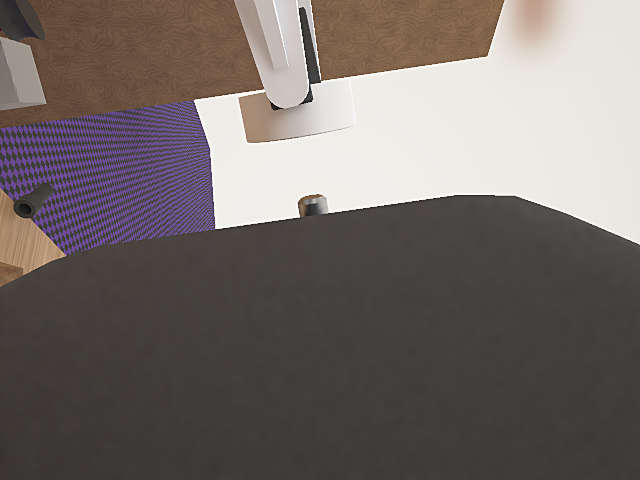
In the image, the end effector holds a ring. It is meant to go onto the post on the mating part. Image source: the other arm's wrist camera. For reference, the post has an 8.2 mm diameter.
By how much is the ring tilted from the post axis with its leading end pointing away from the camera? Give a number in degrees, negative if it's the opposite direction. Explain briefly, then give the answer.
If it were straight, the ring would be seen about 86° from end-on
It's seen about 86° from end-on
Its rear end leans 86 - 86 = 0°
=> 0

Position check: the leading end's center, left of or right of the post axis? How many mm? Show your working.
Leading end at (301, 133), post at (311, 196)
Gap along the axis ≈ 17.3 mm
Pushed straight on, it lands at (312, 199)
Its miss has a component of 0.6 px right
Scale that way ≈ 3.71 px/mm
Offset = 0.6 / 3.71 = 0.2 mm
=> Right, 0.2 mm

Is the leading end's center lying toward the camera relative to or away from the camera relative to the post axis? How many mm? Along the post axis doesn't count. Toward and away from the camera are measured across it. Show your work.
Leading end at (301, 133), post at (311, 196)
Gap along the axis ≈ 17.3 mm
Pushed straight on, it lands at (312, 199)
Its miss has a component of 2.2 px toward the camera
Scale that way ≈ 0.74 px/mm
Offset = 2.2 / 0.74 = 3.0 mm
=> Toward, 3.0 mm
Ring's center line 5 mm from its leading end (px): (298, 113)
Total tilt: 0 degrees
